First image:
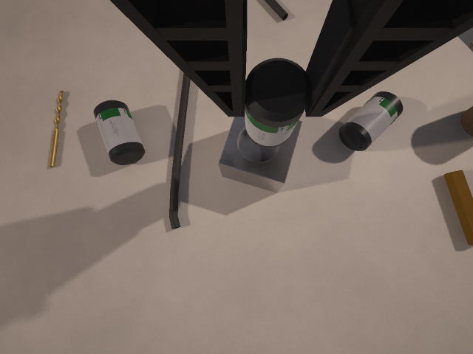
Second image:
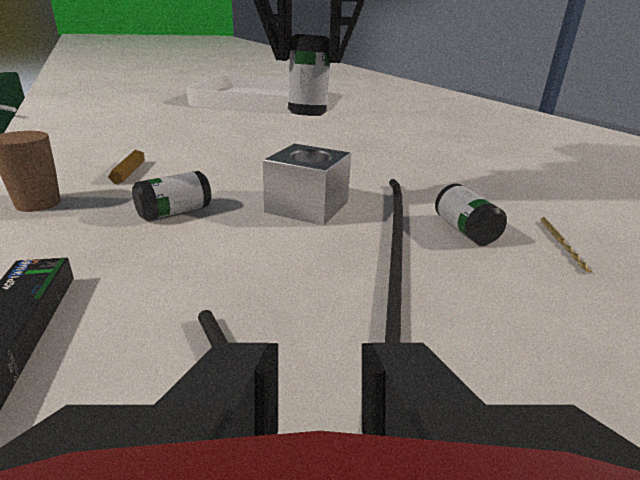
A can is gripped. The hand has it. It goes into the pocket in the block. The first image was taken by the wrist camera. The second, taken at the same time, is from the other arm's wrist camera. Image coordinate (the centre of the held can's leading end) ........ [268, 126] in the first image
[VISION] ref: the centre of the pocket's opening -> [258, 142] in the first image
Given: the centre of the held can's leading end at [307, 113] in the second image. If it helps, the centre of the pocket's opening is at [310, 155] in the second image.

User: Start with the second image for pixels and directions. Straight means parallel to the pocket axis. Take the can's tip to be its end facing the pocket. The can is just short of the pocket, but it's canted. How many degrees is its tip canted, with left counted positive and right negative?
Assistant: +2°
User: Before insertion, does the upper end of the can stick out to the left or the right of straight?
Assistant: right
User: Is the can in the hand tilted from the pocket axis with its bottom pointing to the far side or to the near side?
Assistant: near side
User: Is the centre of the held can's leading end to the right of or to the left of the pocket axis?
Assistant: left
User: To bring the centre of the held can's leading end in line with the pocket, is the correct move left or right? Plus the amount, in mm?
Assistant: 2.6 mm right
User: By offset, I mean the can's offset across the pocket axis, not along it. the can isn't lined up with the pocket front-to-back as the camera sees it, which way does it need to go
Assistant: forward, toward the camera
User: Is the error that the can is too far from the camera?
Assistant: Yes
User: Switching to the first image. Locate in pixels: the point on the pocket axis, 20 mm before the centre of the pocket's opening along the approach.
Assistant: [261, 126]
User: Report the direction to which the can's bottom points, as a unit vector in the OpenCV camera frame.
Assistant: [0.03, 0.11, 0.99]
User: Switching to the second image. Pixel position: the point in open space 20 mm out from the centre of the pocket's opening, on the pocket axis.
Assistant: [311, 118]
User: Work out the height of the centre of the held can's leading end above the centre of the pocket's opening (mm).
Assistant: 22.0
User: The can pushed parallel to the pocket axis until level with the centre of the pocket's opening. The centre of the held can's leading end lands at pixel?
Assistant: [306, 154]
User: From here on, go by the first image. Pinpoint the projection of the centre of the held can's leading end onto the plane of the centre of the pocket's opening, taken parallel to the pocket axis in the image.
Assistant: [264, 144]
